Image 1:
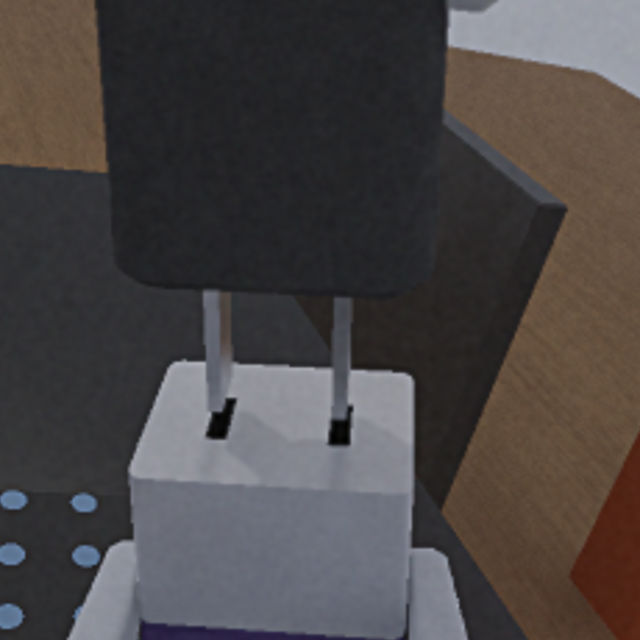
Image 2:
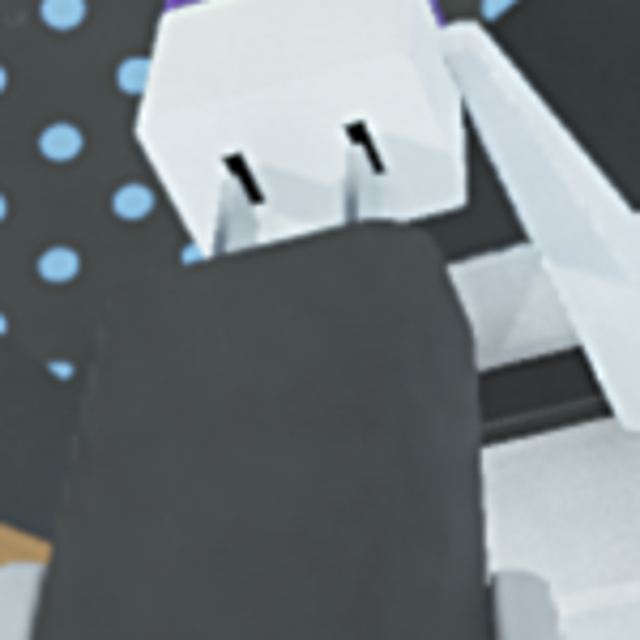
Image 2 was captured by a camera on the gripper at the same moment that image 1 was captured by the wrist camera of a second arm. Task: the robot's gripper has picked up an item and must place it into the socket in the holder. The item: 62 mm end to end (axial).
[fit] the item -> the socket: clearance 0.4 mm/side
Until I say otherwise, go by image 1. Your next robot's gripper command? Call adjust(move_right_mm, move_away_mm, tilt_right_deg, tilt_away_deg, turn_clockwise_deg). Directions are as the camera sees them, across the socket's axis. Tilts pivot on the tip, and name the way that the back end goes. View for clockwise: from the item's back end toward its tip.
adjust(0.0, 0.0, 0, 0, 0)

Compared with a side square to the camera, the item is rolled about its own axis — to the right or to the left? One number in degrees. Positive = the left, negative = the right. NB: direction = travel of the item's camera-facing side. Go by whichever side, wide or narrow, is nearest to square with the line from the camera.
7
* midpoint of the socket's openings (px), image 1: (280,421)
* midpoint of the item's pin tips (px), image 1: (280,399)
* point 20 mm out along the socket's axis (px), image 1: (280,252)
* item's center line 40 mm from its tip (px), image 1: (278,27)
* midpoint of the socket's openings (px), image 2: (303,164)
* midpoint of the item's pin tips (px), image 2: (302,183)
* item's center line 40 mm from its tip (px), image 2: (274,535)
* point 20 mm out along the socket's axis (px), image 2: (292,312)
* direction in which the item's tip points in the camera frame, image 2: [0.01, -0.56, 0.83]
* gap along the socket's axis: 0.3 cm
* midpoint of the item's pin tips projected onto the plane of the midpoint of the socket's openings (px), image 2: (303,164)
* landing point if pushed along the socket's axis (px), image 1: (280,421)
